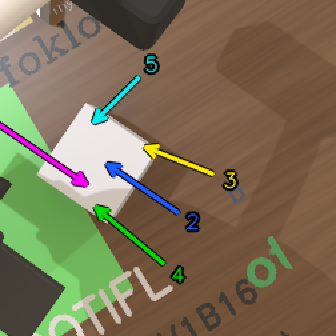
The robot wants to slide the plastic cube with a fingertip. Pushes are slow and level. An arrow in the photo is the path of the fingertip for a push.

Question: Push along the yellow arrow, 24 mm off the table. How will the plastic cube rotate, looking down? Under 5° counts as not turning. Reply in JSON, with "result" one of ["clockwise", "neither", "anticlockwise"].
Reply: {"result": "anticlockwise"}
